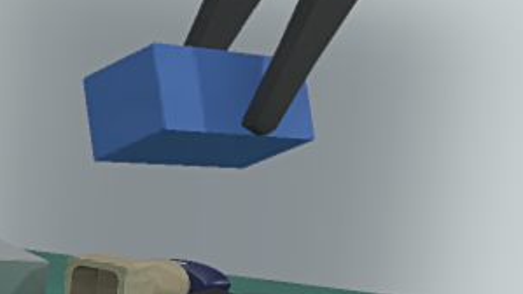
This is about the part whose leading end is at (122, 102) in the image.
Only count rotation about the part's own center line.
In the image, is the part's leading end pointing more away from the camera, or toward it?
Toward
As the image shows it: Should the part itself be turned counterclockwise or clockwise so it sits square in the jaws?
Clockwise
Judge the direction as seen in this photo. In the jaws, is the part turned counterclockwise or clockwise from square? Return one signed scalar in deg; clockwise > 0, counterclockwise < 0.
-16.2
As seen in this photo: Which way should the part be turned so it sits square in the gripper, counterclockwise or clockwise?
Clockwise
